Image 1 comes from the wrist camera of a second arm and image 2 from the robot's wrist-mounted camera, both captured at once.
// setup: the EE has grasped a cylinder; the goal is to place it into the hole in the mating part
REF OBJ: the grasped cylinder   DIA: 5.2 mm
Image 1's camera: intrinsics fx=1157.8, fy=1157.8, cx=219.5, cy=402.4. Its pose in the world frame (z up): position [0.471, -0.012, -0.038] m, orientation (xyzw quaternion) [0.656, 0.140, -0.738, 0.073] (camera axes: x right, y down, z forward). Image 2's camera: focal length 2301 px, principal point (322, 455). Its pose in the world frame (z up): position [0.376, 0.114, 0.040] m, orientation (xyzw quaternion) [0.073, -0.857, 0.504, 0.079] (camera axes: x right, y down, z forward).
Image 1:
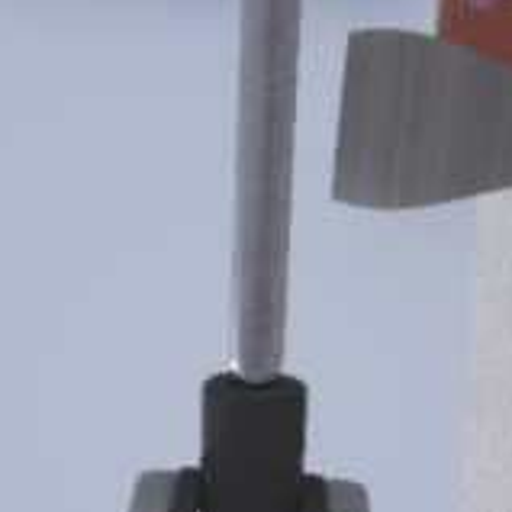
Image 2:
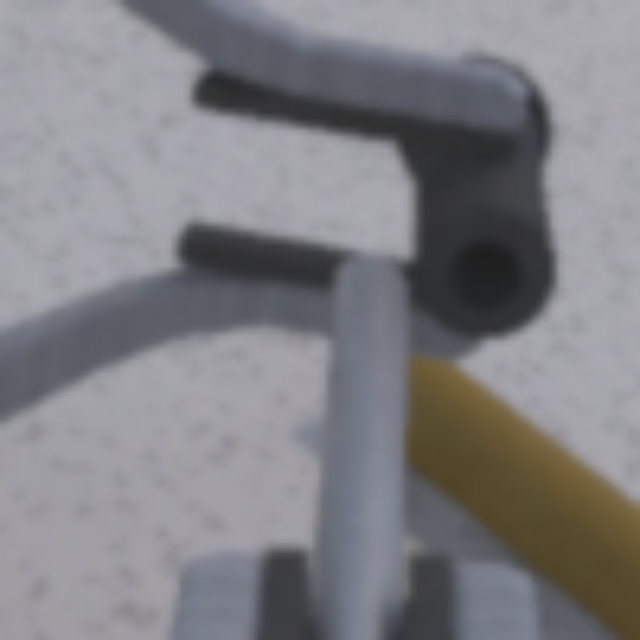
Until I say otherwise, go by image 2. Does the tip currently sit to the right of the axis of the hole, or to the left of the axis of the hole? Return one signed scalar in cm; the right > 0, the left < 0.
-0.9
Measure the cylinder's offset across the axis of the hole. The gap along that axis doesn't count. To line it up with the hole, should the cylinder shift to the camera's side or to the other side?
the other side
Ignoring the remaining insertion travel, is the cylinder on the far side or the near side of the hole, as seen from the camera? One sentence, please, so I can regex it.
It is on the near side.
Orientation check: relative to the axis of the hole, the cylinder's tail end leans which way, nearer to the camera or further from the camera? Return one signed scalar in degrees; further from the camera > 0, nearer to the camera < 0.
0
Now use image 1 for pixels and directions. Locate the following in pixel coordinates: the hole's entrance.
(255, 383)
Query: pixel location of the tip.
(255, 382)
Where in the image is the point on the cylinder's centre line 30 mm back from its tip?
(268, 55)
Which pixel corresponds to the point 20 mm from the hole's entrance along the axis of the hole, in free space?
(262, 188)
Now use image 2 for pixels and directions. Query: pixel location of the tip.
(370, 274)
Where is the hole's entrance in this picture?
(485, 275)
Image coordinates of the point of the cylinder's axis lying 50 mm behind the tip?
(356, 610)
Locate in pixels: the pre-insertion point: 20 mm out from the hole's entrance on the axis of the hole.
(493, 384)
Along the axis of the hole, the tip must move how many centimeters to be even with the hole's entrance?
0.3 cm
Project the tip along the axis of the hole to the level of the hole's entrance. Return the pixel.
(371, 261)
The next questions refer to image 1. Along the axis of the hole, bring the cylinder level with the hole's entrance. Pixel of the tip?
(254, 408)
